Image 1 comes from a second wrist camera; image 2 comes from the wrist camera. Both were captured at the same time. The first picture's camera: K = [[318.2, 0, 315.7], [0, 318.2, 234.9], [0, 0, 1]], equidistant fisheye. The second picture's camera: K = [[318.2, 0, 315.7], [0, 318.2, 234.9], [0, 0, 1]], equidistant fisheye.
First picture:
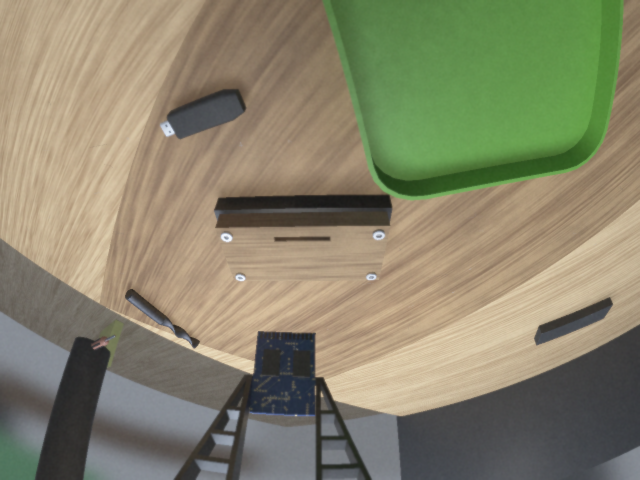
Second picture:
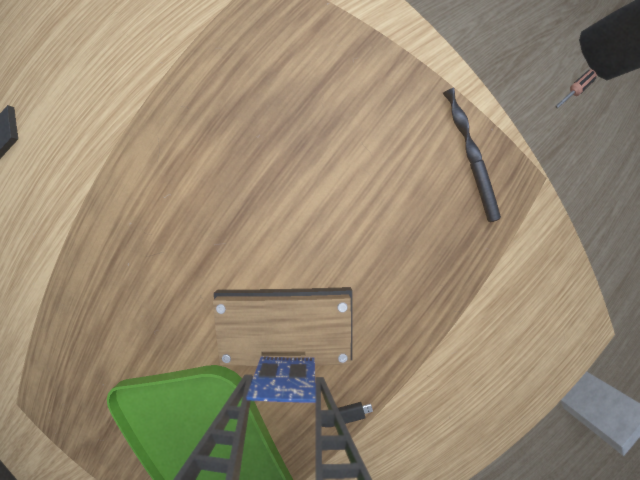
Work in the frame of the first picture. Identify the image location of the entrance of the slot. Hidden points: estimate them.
(302, 239)

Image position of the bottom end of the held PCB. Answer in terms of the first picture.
(286, 332)

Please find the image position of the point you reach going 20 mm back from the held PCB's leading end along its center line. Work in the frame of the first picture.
(284, 370)

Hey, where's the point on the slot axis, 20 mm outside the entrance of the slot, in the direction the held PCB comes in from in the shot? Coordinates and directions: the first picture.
(300, 269)

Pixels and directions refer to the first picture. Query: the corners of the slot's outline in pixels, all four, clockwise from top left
(274, 237), (330, 236), (330, 240), (274, 241)

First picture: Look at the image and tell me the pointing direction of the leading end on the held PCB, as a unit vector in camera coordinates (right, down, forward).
[0.01, -0.73, 0.69]

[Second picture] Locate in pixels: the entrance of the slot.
(283, 354)

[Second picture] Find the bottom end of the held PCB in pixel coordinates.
(287, 358)

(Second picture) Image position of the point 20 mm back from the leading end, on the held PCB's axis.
(284, 376)

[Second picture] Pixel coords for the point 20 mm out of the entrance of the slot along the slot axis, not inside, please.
(280, 367)

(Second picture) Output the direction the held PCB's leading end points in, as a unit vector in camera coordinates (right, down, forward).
[-0.01, -0.06, 1.00]

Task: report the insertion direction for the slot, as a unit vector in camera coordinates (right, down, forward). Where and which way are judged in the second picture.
[-0.01, -0.06, 1.00]

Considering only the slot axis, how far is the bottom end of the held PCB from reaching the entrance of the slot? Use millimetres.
44.9 mm

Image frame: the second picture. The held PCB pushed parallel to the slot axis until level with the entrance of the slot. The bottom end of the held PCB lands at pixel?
(292, 329)

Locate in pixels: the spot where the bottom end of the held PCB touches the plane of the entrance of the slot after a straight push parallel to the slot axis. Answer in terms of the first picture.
(291, 261)

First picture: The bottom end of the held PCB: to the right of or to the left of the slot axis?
Left

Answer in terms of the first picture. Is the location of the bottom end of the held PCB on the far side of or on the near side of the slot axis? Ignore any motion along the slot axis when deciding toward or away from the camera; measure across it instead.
Far side

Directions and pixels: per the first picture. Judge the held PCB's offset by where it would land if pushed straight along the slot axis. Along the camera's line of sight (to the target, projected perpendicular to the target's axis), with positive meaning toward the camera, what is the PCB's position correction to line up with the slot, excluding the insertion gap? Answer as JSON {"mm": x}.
{"mm": 19.0}

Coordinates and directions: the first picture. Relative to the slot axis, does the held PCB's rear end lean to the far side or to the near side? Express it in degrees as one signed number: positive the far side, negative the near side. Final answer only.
0.0

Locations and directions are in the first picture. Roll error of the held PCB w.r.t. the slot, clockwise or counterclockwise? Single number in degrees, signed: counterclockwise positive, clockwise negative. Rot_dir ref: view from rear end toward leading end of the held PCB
-2.1

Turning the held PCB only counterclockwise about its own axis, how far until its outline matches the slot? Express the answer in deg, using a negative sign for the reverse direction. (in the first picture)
2.1

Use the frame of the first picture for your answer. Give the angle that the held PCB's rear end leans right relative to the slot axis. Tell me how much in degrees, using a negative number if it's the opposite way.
0.0
